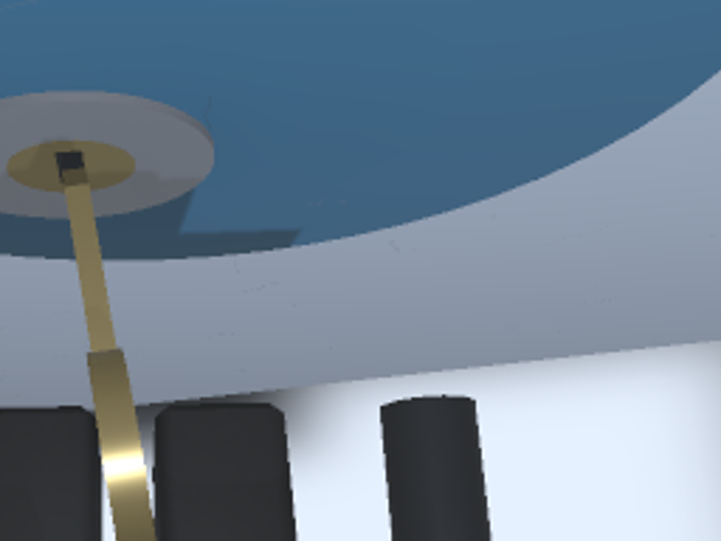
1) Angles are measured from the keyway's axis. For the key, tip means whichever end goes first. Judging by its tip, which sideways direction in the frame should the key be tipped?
Right
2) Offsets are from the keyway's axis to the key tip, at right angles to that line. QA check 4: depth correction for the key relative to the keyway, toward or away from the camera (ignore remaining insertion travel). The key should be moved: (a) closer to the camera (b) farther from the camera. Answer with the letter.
b
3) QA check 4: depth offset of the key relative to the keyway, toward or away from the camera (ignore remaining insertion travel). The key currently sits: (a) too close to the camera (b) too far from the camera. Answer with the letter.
a
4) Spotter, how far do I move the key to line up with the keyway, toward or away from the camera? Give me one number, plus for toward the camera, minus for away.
-8.1 mm
